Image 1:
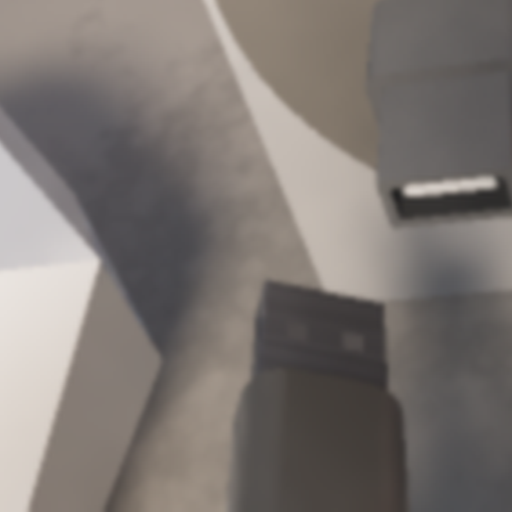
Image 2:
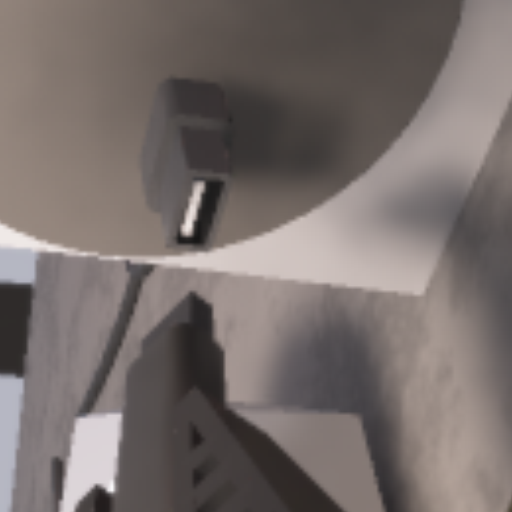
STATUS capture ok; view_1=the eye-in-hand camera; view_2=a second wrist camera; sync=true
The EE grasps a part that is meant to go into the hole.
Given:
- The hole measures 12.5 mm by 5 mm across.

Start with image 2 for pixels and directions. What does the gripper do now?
Swing the part's tail end 5.7 degrees right and 11.2 degrees away from the camera, pivoting on its tip. Twist it 28.5 degrees counterclockwise, as seen from its tail end. Move the part 6.6 mm right and 10.8 mm toward the camera. Then push it straight in.
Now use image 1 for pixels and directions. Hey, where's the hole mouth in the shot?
[451, 198]
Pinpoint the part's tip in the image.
[320, 306]
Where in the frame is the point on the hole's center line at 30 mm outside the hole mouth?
[447, 504]
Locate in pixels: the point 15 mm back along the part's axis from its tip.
[318, 445]
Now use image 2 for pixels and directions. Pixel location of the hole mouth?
[199, 212]
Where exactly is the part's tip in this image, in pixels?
[176, 323]
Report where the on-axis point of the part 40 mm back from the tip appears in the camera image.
[170, 483]
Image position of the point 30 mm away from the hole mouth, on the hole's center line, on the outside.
[227, 337]
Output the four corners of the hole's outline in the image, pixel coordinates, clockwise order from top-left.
[193, 176], [225, 180], [205, 246], [174, 242]
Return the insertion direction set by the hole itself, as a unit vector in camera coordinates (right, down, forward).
[0.01, -0.61, 0.80]
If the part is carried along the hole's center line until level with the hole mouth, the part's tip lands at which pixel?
[168, 274]
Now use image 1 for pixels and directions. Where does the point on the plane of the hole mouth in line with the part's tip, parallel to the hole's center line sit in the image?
[332, 197]
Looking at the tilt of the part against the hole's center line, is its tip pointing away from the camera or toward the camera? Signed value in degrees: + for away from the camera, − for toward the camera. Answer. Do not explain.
11.5
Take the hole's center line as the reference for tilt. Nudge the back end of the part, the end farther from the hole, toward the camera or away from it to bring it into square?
Away from it
